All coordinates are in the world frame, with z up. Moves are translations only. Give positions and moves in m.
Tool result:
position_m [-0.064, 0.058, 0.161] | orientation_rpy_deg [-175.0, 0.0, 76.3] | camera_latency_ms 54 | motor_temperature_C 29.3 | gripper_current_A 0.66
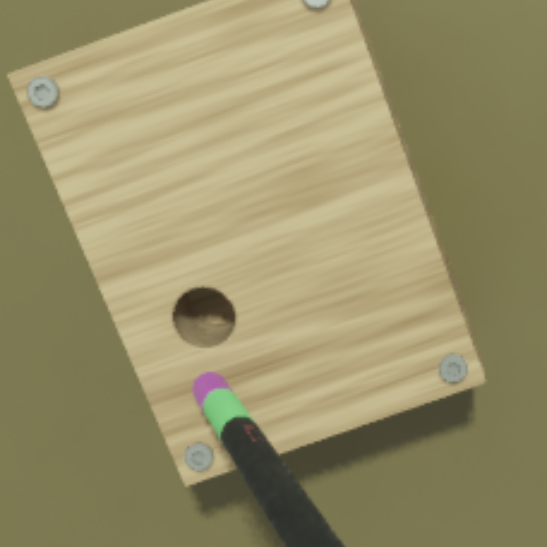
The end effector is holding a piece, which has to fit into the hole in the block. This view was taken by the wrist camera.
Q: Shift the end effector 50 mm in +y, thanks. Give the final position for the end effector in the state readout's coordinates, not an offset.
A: [-0.064, 0.108, 0.161]
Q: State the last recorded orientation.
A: [-175.0, 0.0, 76.3]
